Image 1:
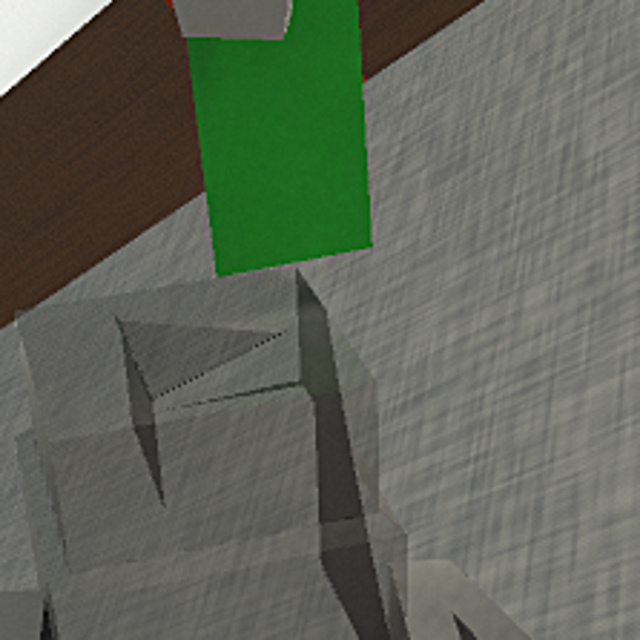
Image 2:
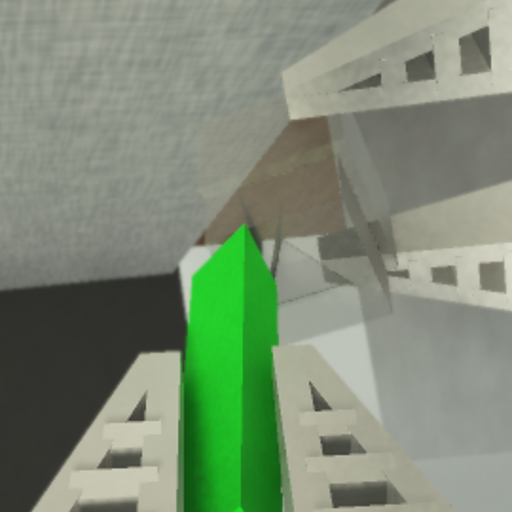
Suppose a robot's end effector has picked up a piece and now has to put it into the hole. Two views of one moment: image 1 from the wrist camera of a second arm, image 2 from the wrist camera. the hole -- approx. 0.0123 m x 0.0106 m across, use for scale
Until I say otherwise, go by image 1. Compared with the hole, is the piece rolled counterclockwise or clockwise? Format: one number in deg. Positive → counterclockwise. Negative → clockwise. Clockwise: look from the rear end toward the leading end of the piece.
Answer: -31.1

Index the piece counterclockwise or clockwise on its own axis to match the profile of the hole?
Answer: Counterclockwise

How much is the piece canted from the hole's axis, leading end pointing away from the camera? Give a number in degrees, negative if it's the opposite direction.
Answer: +0.5

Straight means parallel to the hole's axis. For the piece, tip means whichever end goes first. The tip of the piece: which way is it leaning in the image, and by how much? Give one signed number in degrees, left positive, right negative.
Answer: -2.5°

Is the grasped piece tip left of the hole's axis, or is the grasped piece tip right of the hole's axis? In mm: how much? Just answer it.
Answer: Right, 7.5 mm

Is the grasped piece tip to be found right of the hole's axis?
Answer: Yes

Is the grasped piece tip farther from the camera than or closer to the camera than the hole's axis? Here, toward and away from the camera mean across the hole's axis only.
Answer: Farther

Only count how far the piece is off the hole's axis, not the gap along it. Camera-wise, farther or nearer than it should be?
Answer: Farther
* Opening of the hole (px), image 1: [185, 345]
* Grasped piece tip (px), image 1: [283, 244]
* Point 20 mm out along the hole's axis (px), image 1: [159, 61]
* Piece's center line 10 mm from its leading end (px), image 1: [270, 111]
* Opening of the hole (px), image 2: [301, 279]
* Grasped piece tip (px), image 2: [237, 261]
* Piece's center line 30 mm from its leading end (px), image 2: [233, 443]
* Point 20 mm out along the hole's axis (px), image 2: [304, 383]
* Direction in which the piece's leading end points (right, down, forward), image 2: [0.01, -0.65, 0.76]
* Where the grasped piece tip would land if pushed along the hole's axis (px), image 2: [238, 244]
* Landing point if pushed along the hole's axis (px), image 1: [285, 292]
